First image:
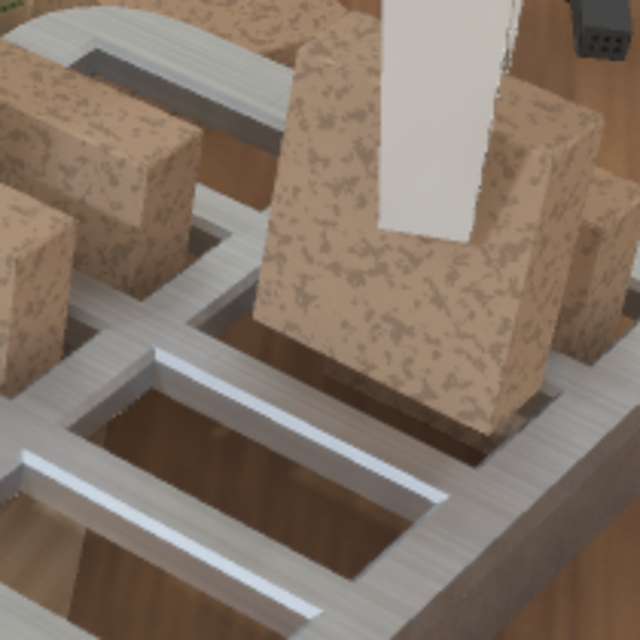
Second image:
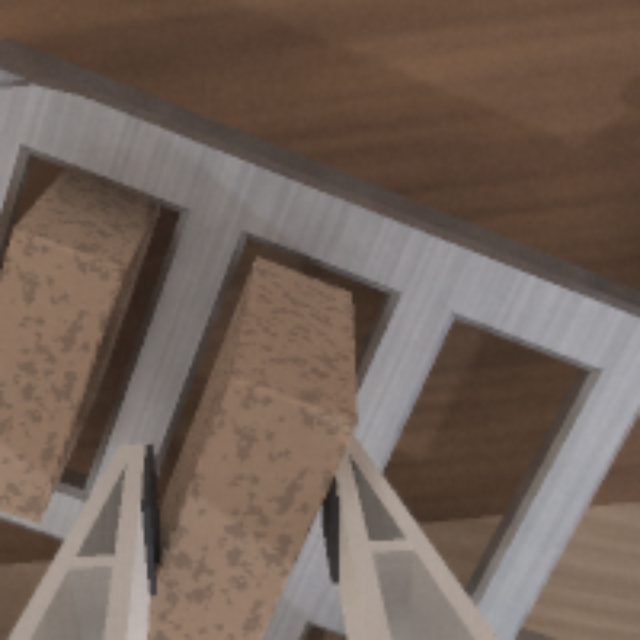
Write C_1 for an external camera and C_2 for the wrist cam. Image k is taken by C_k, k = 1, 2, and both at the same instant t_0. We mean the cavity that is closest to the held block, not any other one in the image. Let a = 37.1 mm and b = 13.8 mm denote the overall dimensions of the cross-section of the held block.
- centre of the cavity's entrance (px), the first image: [372, 356]
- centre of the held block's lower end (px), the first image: [393, 355]
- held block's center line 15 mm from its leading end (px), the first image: [412, 266]
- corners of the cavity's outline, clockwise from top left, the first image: [195, 323], [277, 259], [554, 391], [475, 462]
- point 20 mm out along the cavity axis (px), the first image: [395, 237]
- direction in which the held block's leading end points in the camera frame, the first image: [-0.02, 0.80, 0.60]
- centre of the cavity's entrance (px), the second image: [262, 410]
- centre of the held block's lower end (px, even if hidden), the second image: [256, 393]
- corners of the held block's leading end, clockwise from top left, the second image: [258, 259], [348, 293], [254, 516], [170, 486]
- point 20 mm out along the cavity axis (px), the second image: [253, 472]
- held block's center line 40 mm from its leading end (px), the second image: [236, 528]
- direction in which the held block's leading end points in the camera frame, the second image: [0.01, -0.44, 0.90]
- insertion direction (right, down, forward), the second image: [0.01, -0.44, 0.90]
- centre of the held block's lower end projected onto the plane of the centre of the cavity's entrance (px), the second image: [256, 392]
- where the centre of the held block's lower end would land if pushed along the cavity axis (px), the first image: [393, 358]
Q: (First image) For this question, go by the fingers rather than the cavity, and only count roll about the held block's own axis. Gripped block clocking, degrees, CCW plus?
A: -23°
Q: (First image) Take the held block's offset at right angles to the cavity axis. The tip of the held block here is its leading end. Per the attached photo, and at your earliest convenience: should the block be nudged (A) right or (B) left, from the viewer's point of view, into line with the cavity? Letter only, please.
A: B
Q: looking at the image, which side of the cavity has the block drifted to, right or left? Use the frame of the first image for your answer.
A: right
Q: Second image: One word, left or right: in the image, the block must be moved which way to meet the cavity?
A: right
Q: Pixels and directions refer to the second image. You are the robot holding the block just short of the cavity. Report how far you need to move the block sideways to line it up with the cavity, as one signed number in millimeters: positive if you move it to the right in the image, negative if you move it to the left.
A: +1 mm
